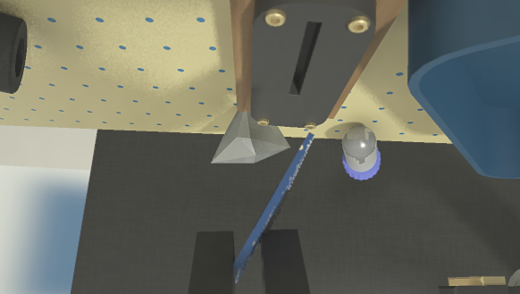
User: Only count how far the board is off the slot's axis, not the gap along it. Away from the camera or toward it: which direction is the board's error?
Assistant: Away from the camera.
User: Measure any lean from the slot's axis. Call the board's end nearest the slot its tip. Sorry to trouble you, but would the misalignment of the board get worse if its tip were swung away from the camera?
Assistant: Yes
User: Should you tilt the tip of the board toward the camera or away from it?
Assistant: toward
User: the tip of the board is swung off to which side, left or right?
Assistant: right
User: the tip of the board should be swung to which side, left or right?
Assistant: left
